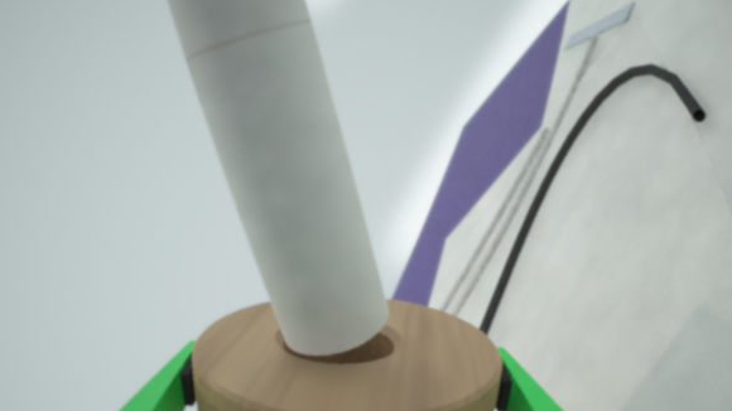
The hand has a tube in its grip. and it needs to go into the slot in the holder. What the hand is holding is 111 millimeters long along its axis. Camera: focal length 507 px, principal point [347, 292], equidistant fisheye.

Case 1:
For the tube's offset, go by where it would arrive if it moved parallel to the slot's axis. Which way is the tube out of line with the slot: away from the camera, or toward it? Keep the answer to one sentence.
It is out of line toward the camera.
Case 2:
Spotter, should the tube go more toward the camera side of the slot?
No
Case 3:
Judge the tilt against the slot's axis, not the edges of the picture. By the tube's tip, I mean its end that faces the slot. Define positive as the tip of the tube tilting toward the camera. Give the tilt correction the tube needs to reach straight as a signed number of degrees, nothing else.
11
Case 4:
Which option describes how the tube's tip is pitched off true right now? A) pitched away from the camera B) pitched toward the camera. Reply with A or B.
A
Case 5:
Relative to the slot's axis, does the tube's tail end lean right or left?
Left
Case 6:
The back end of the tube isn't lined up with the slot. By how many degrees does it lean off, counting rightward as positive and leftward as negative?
-16°
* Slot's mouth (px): [338, 337]
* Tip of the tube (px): [337, 325]
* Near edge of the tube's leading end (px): [339, 353]
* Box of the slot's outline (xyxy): [283, 318, 394, 360]
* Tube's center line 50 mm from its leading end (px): [269, 110]
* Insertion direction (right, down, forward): [-0.03, 0.96, 0.29]
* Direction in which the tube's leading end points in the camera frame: [0.25, 0.85, 0.46]
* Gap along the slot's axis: 5.5 mm
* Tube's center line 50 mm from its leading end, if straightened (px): [343, 100]
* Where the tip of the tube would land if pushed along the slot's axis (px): [336, 348]
